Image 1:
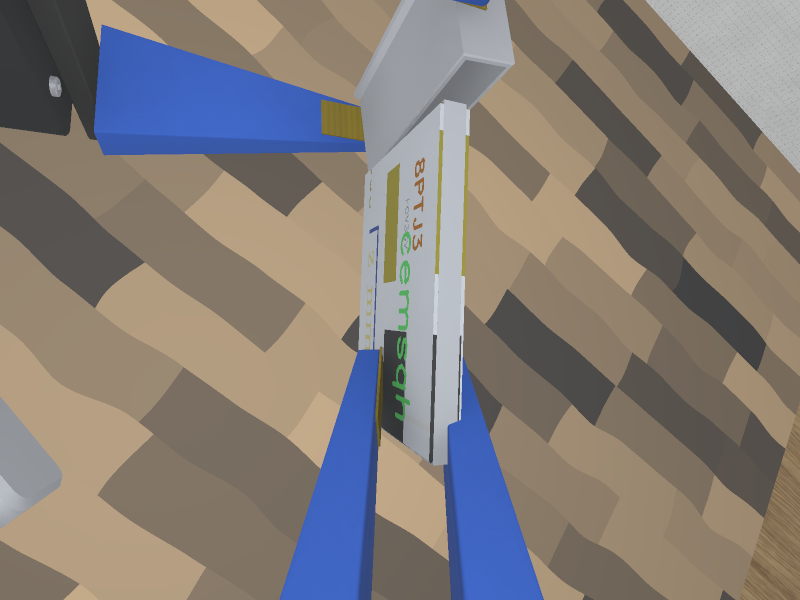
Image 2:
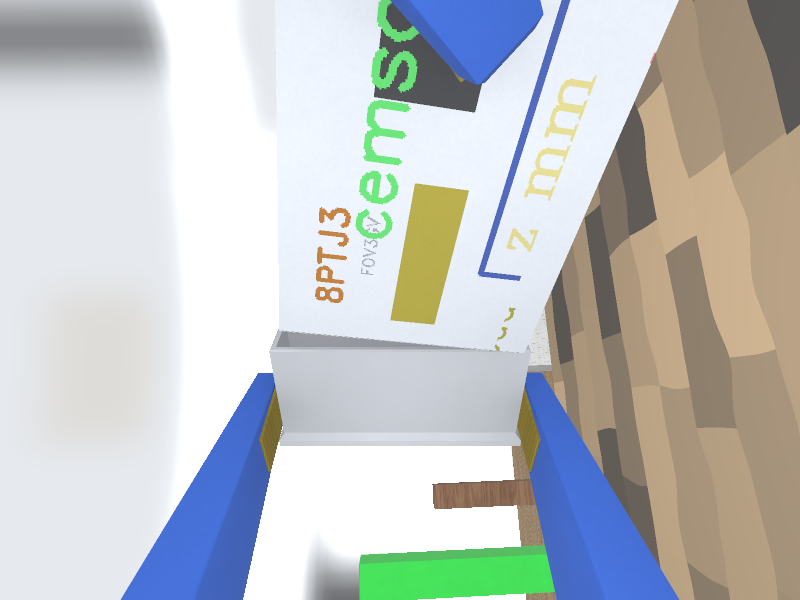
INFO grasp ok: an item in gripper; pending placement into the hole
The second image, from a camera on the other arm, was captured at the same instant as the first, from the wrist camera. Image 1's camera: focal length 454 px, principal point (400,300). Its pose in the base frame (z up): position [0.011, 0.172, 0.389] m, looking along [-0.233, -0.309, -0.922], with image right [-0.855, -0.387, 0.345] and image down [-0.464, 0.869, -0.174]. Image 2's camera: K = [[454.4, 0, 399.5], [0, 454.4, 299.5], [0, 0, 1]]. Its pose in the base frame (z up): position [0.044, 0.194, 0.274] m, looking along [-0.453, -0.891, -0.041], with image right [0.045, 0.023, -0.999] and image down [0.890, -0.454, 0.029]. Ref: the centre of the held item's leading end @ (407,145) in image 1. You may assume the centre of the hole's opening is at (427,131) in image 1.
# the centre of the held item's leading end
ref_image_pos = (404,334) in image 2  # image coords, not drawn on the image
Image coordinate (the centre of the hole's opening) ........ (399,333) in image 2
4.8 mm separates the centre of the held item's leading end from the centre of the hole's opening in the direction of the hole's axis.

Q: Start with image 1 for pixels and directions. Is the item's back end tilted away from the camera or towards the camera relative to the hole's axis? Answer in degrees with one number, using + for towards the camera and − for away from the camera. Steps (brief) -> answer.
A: If it were straight, the item would be seen about 64° from end-on
It's seen about 69° from end-on
Its back end leans 69 - 64 = 5° away from the camera, so its leading end points towards the camera
Final answer: -5
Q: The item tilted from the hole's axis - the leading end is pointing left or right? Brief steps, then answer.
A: Leading end at (407,145)
50 mm back along its center line: (401,307)
If it were straight, that would be at (428,305)
The difference has a component of 27.1 px left
At about 3.35 px/mm, that's 27.1 / 3.35 = 8.1 mm
Its back end leans asin(8.1 / 50) = 9° that way, so its leading end points right
Final answer: Right
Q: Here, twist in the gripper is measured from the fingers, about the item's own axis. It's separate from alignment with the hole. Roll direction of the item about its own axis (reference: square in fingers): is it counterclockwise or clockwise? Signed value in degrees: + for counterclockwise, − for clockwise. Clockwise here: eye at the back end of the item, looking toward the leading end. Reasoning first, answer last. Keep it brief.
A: Across its leading end, its midline runs from (398,143) to (416,146)
Square in the fingers, that would run from (397,145) to (417,145)
So it's rolled about 23° clockwise
Final answer: -23
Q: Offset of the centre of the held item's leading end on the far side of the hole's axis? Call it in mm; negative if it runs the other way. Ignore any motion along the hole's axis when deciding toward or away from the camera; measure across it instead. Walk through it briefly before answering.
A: Image 1: leading end at (407,145), hole at (427,131)
Image 2: leading end at (404,334), hole at (399,333)
Let g be the gap along the axis, d the offset away from image 1's camera, and s the offset to the right in image 1
s ≈ -6.7 mm
In image 1 it looks 3.0 mm out along the axis: 0.89 g + 0.46 d + 0.01 s = 3.0
In image 2 it looks 1.1 mm across the axis (right is positive): 0.87 d - 0.49 s = 1.1
Solving: g = 4.7 mm, d = -2.5 mm
Final answer: -2.5
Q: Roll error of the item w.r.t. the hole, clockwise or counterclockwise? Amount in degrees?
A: Counterclockwise, 2°
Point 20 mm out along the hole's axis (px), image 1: (435,191)
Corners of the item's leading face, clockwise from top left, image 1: (368,172), (443,100), (465,105), (384,174)
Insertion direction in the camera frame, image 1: [-0.12, -0.98, 0.14]
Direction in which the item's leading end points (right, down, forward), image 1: [0.04, -1.00, 0.04]
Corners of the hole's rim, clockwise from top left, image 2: (285,321), (514,321), (523,346), (276,346)
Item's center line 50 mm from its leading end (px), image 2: (444,141)
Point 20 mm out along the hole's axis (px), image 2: (399,269)
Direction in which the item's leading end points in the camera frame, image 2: [-0.15, 0.79, 0.60]
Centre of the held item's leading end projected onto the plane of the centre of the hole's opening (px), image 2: (404,349)
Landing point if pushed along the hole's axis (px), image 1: (405,130)
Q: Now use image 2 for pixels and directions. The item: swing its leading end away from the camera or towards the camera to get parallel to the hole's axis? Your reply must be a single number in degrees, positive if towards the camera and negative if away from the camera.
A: 6
